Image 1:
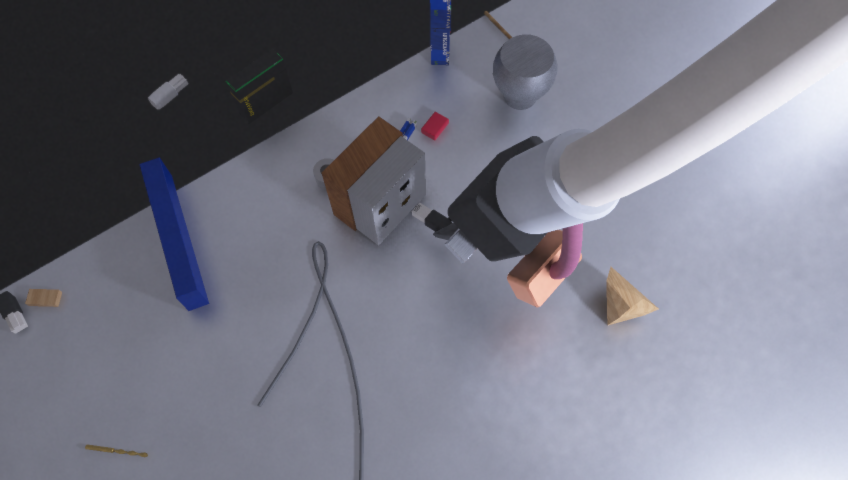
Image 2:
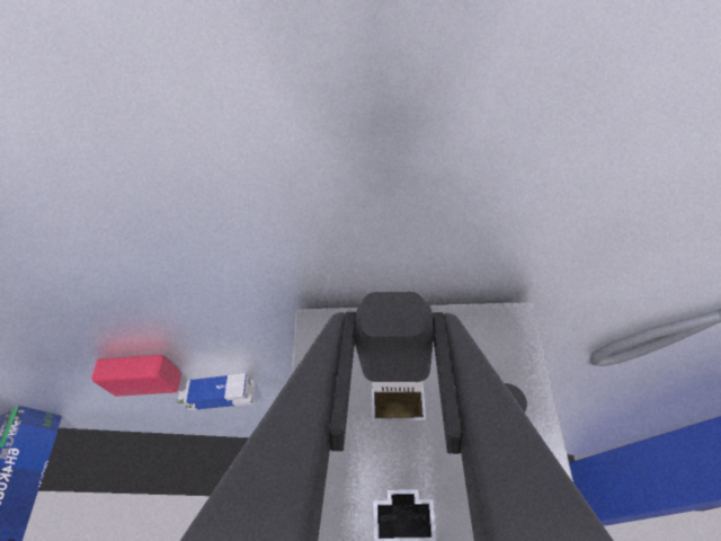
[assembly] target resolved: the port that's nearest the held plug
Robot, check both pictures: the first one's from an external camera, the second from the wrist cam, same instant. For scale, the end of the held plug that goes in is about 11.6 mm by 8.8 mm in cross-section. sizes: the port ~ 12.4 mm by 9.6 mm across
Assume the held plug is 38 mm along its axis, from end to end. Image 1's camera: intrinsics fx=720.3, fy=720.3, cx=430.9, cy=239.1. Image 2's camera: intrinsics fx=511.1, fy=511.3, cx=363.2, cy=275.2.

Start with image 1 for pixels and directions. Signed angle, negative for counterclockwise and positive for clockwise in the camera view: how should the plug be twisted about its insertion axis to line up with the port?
-2.5°
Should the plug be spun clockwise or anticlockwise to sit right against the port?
anticlockwise
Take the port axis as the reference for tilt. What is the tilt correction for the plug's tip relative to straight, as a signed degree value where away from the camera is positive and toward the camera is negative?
-3.5°
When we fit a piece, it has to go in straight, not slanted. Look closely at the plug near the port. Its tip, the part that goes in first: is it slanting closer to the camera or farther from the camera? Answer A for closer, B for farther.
B
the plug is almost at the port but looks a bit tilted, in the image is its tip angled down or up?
its tip is angled down.
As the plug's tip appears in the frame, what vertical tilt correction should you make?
Tip tilted up
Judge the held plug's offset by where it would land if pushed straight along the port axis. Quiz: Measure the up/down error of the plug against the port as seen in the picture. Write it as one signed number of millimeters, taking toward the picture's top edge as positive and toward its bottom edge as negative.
-0.8 mm
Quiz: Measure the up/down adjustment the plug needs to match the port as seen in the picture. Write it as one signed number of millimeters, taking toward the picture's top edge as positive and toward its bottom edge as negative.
+0.8 mm
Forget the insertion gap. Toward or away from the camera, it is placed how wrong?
Too far away from the camera
